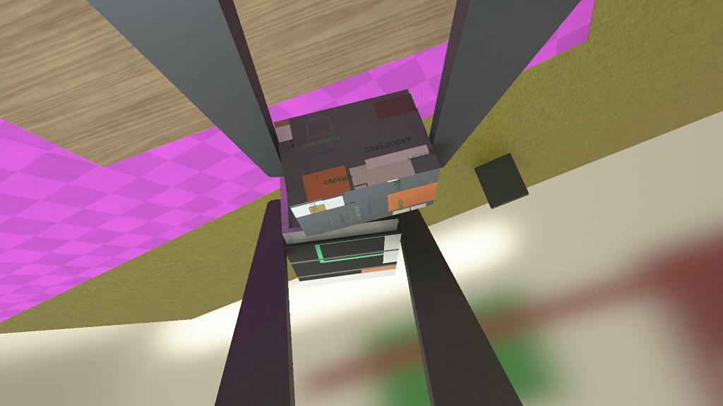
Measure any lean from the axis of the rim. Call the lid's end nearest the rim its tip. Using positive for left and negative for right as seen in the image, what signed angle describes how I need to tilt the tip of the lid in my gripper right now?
3.2°

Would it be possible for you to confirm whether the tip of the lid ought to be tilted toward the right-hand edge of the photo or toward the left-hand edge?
It ought to be tilted toward the left-hand edge.

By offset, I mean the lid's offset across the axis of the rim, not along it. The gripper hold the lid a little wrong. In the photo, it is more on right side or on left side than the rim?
Right side

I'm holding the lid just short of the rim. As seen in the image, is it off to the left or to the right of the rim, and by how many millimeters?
To the right, 10.0 mm

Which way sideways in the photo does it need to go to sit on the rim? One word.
left

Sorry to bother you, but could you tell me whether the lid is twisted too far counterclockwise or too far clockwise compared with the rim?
Counterclockwise

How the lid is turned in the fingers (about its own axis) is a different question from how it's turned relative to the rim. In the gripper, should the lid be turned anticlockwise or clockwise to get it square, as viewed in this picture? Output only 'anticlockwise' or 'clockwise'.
clockwise

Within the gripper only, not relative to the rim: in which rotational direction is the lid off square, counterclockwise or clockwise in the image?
Counterclockwise

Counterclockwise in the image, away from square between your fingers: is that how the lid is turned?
Yes

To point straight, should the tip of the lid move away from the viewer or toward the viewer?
toward

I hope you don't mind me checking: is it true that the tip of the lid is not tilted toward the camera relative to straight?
Yes

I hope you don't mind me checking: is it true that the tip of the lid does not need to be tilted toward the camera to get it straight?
No
